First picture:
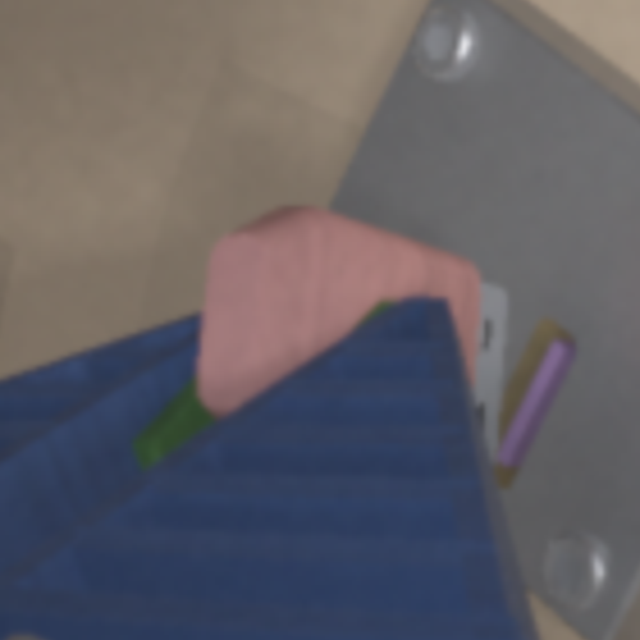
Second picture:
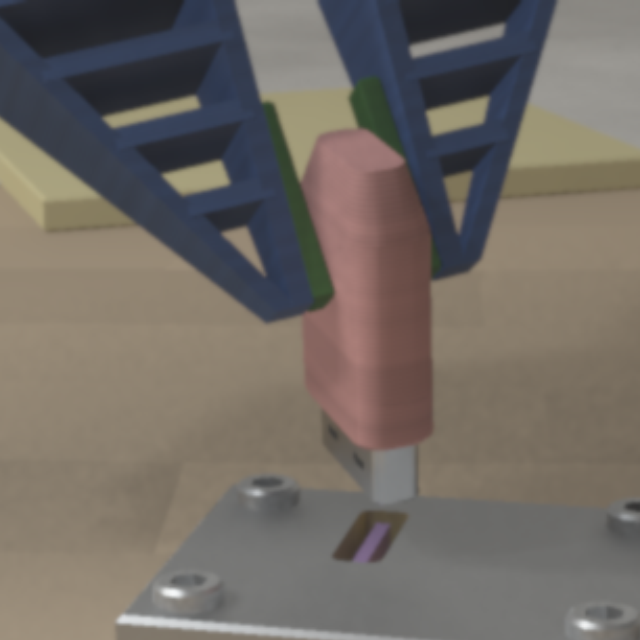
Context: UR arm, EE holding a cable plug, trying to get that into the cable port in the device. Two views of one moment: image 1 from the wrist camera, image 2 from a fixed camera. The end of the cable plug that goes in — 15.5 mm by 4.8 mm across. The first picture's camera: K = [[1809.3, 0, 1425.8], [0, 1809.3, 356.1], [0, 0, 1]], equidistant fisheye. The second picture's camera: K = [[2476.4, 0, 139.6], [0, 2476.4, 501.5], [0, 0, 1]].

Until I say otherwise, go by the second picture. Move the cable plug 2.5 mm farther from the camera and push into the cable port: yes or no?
No. Tilt the cable plug's rear end 9° farther from the camera, pivoting on its tip. Twist it 33° clockwise, as seen from its rear end. Then make that move, and slide it straight in.
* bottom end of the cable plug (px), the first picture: [480, 380]
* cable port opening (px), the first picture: [524, 404]
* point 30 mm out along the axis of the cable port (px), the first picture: [290, 416]
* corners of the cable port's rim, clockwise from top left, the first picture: [543, 311], [582, 343], [507, 495], [470, 462]
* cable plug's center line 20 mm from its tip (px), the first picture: [338, 347]
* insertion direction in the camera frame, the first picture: [0.15, -0.01, 0.99]
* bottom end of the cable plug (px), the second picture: [369, 469]
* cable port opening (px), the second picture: [371, 535]
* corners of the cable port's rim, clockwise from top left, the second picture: [362, 509], [411, 512], [380, 563], [328, 559]
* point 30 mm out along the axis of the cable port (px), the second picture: [371, 240]
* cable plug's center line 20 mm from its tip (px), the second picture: [363, 280]
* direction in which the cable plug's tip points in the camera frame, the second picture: [0.07, 0.89, 0.46]
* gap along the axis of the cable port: 7.7 mm
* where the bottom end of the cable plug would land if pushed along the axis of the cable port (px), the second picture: [369, 543]
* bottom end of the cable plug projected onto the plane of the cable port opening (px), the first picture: [533, 378]

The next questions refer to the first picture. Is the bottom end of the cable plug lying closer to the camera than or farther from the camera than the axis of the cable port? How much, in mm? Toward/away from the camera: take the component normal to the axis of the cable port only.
1.2 mm closer

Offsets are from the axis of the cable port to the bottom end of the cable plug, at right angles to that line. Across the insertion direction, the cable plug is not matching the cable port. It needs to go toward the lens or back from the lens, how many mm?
Back from the lens, 1.2 mm.
